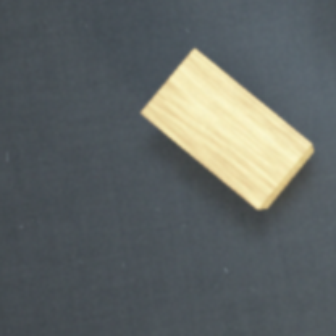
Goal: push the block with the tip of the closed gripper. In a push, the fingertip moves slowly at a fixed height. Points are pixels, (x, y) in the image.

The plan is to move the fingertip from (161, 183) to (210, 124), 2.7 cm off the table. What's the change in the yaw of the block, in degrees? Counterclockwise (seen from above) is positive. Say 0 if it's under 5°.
-36
